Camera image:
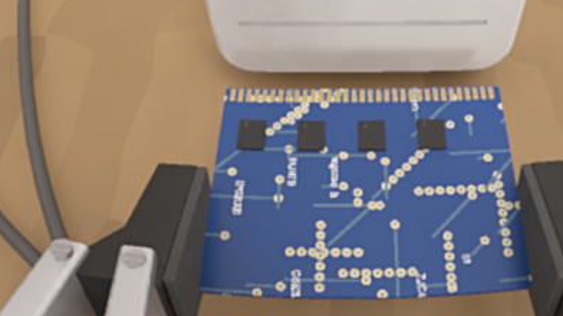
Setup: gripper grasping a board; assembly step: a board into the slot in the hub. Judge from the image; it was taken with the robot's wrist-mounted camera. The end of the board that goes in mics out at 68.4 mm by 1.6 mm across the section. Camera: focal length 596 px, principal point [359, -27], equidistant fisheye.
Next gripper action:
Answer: It's lined up and straight, so slide it straight in.
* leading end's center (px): [362, 90]
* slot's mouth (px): [362, 24]
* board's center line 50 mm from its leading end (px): [365, 286]
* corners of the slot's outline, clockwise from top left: [238, 21], [484, 20], [483, 25], [240, 26]
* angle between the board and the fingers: 21°
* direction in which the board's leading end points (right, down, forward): [-0.01, -0.69, 0.72]
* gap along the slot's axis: 22 mm
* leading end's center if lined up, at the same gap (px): [363, 90]
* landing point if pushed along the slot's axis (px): [361, 24]
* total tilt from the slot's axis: 0°
